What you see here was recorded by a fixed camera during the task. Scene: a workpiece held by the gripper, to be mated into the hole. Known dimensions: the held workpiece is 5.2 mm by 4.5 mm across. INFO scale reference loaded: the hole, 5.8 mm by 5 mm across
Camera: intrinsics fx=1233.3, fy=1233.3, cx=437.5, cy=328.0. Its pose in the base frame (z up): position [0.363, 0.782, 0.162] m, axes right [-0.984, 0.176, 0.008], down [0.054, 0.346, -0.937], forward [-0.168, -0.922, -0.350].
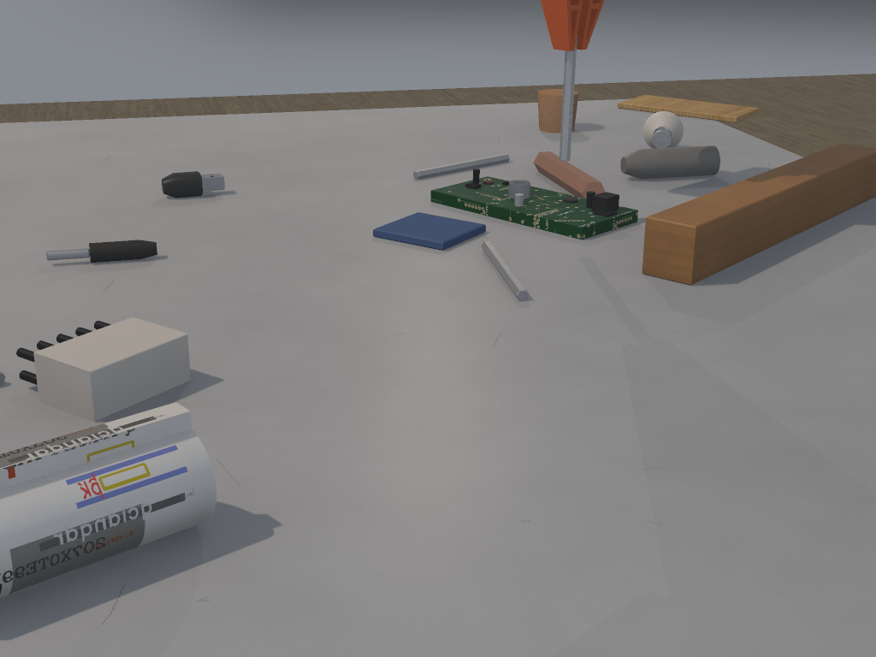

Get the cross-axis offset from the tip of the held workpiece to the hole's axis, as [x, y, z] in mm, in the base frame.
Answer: [13.2, -33.9, 0.0]

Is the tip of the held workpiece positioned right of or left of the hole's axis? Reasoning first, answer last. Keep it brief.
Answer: Leading end at (564, 160), hole at (519, 182)
Gap along the axis ≈ 18.5 mm
Pushed straight in, it lands at (562, 198)
Its miss has a component of 43.9 px right
Scale that way ≈ 2.03 px/mm
Offset = 43.9 / 2.03 = 21.6 mm
Answer: right

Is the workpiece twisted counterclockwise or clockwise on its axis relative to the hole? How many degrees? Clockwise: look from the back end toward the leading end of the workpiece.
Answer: Hard to tell from this view: probably between 30° clockwise and 13° counterclockwise. I'd look again from closer, or from another side.

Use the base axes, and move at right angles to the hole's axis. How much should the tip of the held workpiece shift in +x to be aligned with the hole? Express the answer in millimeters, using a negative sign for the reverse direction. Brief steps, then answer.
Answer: Move right ≈ -21.6 mm, along [-0.97, 0.26, 0.00]
Move away from the camera ≈ 29.3 mm, along [-0.26, -0.97, 0.00]
x: -21.6 × -0.97 + 29.3 × -0.26 = 13.3 mm
Answer: +13.3

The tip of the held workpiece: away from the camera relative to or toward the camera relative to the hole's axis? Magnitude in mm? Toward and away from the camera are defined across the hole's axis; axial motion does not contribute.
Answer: toward, 29.3 mm

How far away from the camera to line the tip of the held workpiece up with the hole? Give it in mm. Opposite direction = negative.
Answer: +29.3

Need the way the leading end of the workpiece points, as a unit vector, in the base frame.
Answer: [0.02, 0.02, -1.00]

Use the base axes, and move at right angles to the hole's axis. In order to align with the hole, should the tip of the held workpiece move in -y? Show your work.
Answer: Move right ≈ -21.6 mm, along [-0.97, 0.26, 0.00]
Move away from the camera ≈ 29.3 mm, along [-0.26, -0.97, 0.00]
y: -21.6 × 0.26 + 29.3 × -0.97 = -34.0 mm
Answer: yes

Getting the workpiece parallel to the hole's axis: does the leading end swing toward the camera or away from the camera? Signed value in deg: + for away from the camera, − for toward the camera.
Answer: +1

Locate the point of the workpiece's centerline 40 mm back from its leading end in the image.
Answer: (569, 75)

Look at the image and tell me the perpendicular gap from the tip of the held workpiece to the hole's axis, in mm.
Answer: 36.4 mm
